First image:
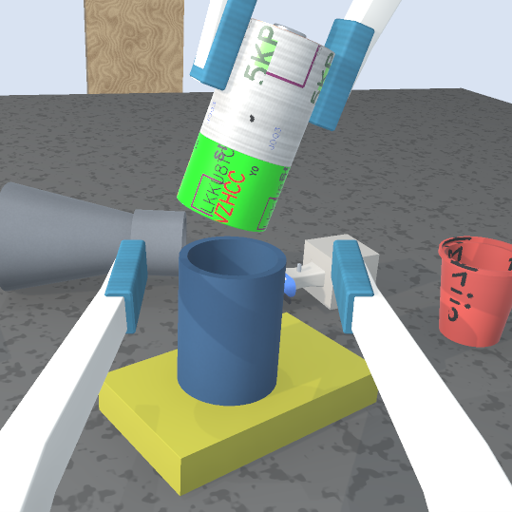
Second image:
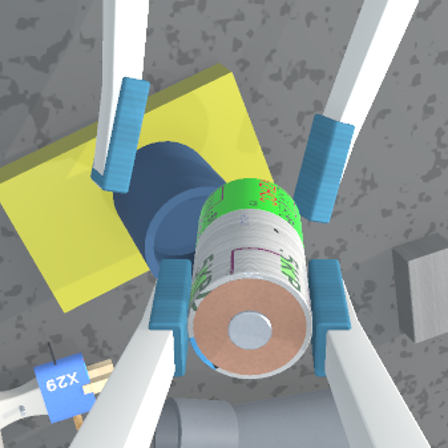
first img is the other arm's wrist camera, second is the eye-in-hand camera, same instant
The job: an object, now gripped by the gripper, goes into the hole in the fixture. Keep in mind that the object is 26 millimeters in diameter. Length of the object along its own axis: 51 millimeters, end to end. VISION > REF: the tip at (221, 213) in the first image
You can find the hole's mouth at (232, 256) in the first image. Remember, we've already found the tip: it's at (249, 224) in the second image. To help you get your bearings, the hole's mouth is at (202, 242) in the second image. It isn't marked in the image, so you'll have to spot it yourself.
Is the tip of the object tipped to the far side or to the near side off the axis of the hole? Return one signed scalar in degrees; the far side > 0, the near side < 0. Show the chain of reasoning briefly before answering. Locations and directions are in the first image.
If it were straight, the object would be seen about 70° from end-on
It's seen about 79° from end-on
Its tail end leans 79 - 70 = 9° to the far side, so its tip points to the near side
Answer: -9
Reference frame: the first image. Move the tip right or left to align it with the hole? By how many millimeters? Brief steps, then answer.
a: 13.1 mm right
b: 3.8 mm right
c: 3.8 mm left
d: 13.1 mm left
Tip at (221, 213), hole at (232, 256)
Gap along the axis ≈ 18.4 mm
Pushed straight in, it lands at (218, 274)
Its miss has a component of 13.1 px left
Scale that way ≈ 3.42 px/mm
Offset = 13.1 / 3.42 = 3.8 mm
Answer: b
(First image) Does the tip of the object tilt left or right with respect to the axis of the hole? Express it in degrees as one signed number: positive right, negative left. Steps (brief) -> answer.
Tip at (221, 213)
50 mm back along its center line: (288, 34)
If it were straight, that would be at (228, 21)
The difference has a component of 61.2 px right
At about 3.98 px/mm, that's 61.2 / 3.98 = 15.4 mm
Its tail end leans asin(15.4 / 50) = 18° that way, so its tip points left
Answer: -18
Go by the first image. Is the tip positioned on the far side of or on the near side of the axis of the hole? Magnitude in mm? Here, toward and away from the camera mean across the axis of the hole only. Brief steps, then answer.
The first image: tip at (221, 213), hole at (232, 256)
The second image: tip at (249, 224), hole at (202, 242)
Let g be the gap along the axis, d the offset away from the first image's camera, and s the offset to the right in the first image
s ≈ -3.8 mm
In the first image it looks 11.6 mm out along the axis: 0.92 g + 0.4 d = 11.6
In the second image it looks 12.5 mm across the axis (right is positive): -0.75 d - 0.66 s = 12.5
Solving: g = 18.4 mm, d = -13.3 mm
Answer: 13.3 mm to the near side
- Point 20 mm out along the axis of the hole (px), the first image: (235, 193)
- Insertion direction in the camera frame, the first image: [-0.05, 0.92, 0.40]
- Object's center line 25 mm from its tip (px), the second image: (249, 271)
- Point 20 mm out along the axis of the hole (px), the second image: (224, 272)
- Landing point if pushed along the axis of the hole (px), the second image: (227, 200)
